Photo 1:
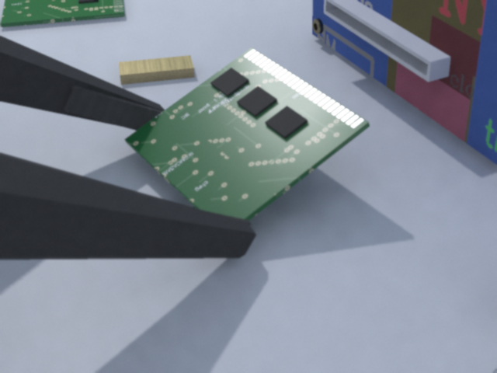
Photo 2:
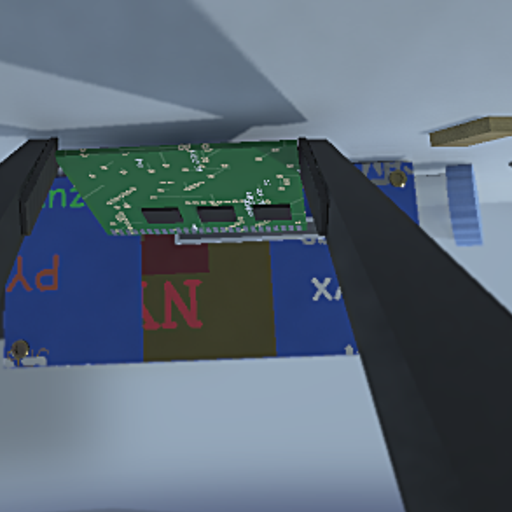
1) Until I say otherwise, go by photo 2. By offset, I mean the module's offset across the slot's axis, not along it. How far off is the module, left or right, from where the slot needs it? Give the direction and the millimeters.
18.6 mm left
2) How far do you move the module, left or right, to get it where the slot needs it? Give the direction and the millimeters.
18.6 mm right
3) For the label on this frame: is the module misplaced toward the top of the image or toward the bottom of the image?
Bottom
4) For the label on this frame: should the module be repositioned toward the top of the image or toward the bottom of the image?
Top
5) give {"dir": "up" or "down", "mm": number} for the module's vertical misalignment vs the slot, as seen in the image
{"dir": "down", "mm": 1.1}
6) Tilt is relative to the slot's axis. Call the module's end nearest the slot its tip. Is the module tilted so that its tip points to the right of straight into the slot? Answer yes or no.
yes
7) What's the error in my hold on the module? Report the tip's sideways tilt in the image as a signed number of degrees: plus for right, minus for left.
7°
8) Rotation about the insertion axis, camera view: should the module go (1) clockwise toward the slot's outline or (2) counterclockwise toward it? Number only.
2
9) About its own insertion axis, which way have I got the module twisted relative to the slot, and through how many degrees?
Clockwise, through 2 degrees.
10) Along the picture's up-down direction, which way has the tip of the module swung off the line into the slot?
Downward
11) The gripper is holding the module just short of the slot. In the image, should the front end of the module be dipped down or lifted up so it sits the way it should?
up
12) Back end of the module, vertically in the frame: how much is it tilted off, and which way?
20°, up
